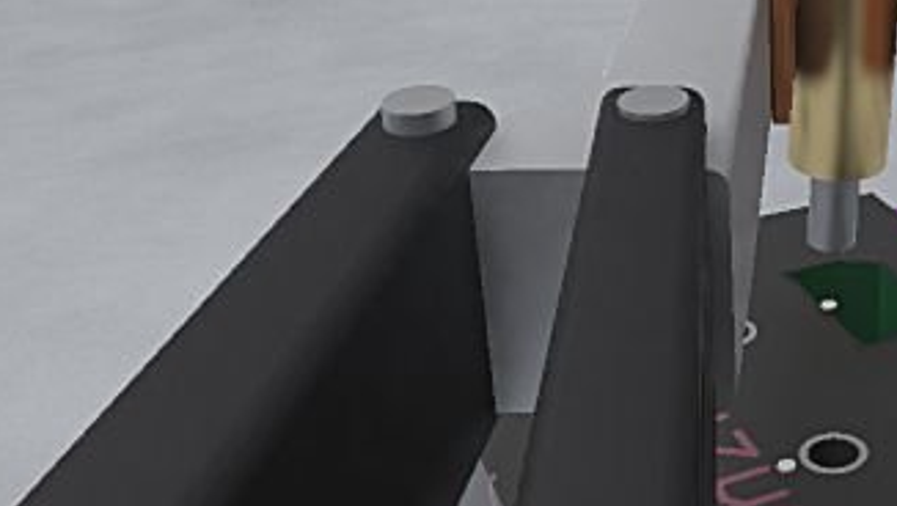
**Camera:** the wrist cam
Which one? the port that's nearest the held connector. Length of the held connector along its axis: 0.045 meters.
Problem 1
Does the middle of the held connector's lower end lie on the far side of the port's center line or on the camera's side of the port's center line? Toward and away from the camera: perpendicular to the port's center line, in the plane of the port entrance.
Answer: far side
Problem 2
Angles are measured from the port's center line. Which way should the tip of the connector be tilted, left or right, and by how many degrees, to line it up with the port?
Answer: Right, 4 degrees
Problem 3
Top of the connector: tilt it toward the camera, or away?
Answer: Away
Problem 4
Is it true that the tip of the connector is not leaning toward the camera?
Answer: Yes
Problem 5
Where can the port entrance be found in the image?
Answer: [833, 453]
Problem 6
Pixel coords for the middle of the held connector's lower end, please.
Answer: [830, 246]
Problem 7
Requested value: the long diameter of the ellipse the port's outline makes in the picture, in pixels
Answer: 53 px
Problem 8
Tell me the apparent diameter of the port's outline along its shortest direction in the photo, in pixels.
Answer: 31 px
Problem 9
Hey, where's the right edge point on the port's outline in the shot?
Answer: [860, 452]
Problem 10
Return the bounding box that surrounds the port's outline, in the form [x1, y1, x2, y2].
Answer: [806, 438, 859, 468]
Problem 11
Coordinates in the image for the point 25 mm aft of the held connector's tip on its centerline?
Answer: [845, 40]
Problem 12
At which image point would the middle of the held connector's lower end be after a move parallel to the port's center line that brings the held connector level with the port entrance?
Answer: [830, 428]
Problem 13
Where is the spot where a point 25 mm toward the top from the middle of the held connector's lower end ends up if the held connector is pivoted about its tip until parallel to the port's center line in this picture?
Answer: [830, 34]
